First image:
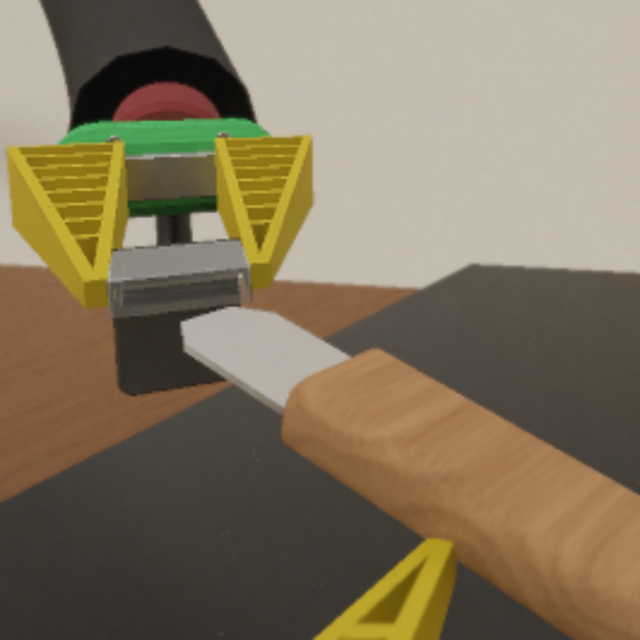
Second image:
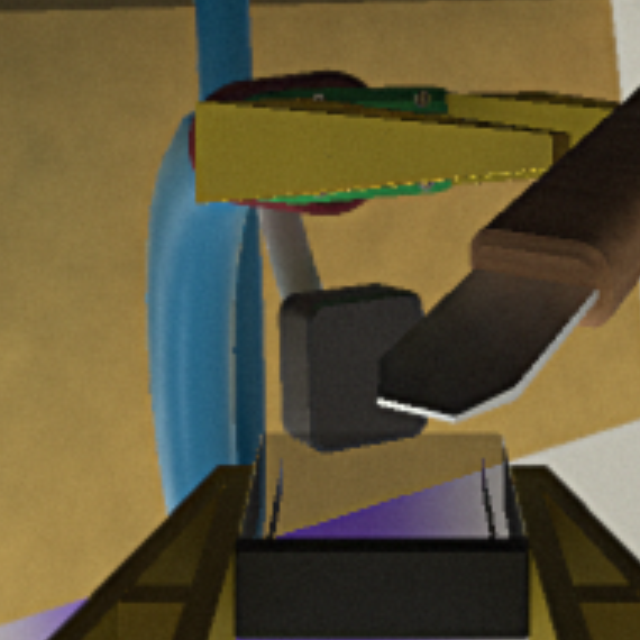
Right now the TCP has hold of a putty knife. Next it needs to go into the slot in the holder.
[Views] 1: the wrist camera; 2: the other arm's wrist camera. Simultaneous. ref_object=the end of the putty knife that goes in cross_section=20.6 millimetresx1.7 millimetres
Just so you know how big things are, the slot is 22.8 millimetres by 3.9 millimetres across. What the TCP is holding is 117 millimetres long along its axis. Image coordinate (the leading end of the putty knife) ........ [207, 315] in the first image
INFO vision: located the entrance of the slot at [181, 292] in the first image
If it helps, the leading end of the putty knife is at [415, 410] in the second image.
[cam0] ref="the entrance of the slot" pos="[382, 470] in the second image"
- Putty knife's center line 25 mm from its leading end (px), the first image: [288, 366]
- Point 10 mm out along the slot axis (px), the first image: [183, 307]
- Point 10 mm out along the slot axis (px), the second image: [382, 432]
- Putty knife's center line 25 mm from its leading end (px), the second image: [501, 317]
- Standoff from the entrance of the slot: 14 mm
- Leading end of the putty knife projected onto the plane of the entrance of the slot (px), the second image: [419, 461]
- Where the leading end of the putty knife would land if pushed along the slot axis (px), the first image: [203, 294]
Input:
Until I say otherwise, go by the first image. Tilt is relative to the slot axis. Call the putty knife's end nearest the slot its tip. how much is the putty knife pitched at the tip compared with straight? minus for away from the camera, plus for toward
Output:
+14.9°
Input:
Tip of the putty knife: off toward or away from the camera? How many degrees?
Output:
Toward, 14.9°
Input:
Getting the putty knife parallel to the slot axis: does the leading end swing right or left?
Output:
Right
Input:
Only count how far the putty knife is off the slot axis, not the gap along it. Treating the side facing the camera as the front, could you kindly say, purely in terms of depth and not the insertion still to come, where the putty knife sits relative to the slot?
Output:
Behind it
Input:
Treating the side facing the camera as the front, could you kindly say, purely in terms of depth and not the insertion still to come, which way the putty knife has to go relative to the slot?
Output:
Toward the front
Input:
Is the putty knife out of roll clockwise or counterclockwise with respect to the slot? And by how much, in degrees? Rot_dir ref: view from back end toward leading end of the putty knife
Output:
4.1 degrees clockwise
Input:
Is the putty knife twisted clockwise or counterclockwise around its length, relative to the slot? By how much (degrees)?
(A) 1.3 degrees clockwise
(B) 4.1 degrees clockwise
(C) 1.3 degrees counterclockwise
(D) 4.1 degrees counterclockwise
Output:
B
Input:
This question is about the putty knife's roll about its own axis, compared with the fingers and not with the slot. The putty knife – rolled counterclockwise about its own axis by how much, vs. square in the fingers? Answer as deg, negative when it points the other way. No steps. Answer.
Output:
-22.6
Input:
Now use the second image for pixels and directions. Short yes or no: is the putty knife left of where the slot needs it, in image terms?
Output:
No
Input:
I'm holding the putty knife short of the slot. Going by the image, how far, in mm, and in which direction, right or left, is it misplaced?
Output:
4 mm, right
